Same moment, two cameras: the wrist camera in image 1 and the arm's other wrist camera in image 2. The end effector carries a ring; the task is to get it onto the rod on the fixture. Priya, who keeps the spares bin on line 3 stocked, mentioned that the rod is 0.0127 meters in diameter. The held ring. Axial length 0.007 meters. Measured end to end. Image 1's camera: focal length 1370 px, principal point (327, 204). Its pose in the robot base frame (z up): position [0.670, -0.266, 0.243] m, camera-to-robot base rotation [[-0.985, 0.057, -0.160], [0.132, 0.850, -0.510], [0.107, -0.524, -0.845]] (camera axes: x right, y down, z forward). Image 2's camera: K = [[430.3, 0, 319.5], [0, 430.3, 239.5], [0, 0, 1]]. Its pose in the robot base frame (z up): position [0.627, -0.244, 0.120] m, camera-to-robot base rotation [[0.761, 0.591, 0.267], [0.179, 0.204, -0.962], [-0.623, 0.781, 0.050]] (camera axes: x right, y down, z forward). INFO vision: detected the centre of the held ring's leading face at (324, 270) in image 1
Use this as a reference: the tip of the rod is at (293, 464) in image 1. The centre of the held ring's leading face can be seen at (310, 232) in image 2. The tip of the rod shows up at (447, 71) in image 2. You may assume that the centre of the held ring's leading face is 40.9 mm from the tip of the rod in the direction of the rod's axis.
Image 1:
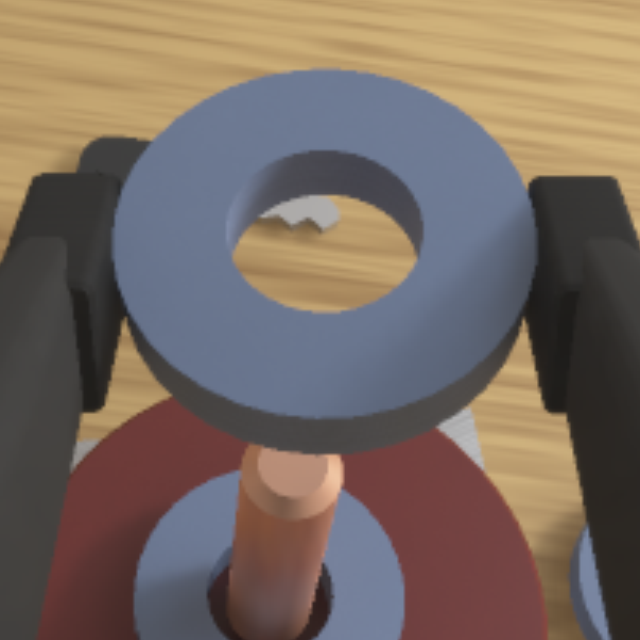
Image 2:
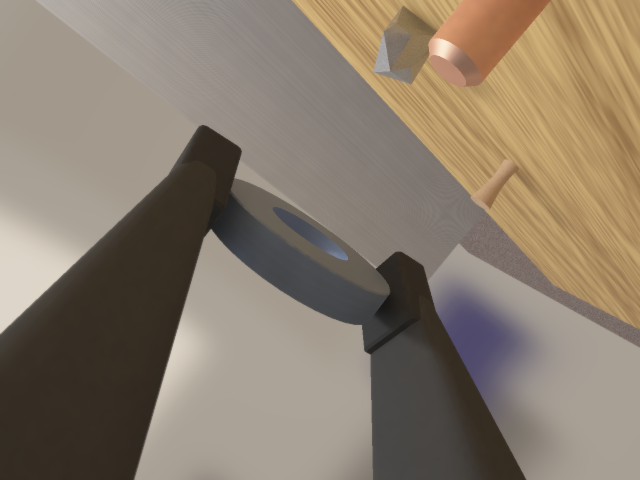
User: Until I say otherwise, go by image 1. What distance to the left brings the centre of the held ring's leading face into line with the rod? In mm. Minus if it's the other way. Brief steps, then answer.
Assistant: Leading end at (324, 270), rod at (293, 464)
Gap along the axis ≈ 40.9 mm
Pushed straight on, it lands at (293, 453)
Its miss has a component of 2.0 px to the left
Scale that way ≈ 8.15 px/mm
Offset = 2.0 / 8.15 = 0.2 mm
Final answer: -0.2
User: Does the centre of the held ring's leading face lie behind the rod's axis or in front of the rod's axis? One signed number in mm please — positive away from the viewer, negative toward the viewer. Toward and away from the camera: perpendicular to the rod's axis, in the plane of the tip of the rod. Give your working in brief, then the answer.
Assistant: Image 1: leading end at (324, 270), rod at (293, 464)
Image 2: leading end at (310, 232), rod at (447, 71)
Let g be the gap along the axis, d the offset away from image 1's camera, and s the offset to the right in image 1
s ≈ -0.2 mm
In image 1 it looks 19.0 mm out along the axis: 0.43 g + 0.9 d = 19.0
In image 2 it looks 39.1 mm out along the axis: 0.94 g + 0.28 d - 0.17 s = 39.1
Solving: g = 41.1 mm, d = 1.5 mm
Final answer: 1.5
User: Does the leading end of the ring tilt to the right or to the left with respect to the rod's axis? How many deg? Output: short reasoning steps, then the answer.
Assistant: Leading end at (324, 270)
10 mm back along its center line: (324, 211)
If it were straight, that would be at (334, 211)
The difference has a component of 10.0 px to the left
At about 10.73 px/mm, that's 10.0 / 10.73 = 0.9 mm
Its back end leans asin(0.9 / 10) = 5° that way, so its leading end points to the right
Final answer: 5 deg right
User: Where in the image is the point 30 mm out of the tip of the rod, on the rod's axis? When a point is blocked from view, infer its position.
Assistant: (315, 339)
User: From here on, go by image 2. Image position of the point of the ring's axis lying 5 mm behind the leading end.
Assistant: (297, 252)
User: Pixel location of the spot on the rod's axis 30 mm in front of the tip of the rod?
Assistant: (346, 193)
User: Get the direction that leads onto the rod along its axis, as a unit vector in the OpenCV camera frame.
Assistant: [0.63, -0.76, -0.12]
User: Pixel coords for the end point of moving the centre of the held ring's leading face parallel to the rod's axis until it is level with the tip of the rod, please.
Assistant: (444, 71)
